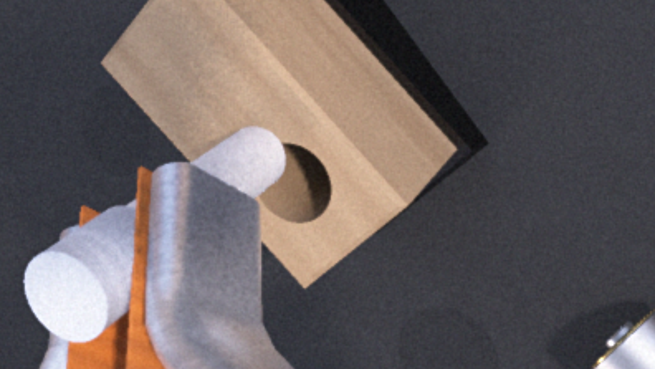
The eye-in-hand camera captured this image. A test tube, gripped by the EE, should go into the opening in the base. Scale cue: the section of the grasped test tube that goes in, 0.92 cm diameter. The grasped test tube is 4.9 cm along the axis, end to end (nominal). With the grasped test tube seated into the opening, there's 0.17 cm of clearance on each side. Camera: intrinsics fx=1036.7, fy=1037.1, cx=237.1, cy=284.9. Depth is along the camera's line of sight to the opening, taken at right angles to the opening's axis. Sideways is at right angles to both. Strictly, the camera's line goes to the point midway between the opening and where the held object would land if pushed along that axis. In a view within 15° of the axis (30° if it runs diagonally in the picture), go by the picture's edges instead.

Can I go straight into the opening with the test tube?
No. Move the test tube 6.4 mm toward the bottom of the picture. Then slide it straight in.
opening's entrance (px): (292, 183)
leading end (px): (259, 154)
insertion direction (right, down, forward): [0.46, -0.45, 0.76]
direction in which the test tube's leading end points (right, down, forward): [0.45, -0.42, 0.78]
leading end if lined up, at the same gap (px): (291, 184)
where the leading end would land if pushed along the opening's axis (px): (260, 153)
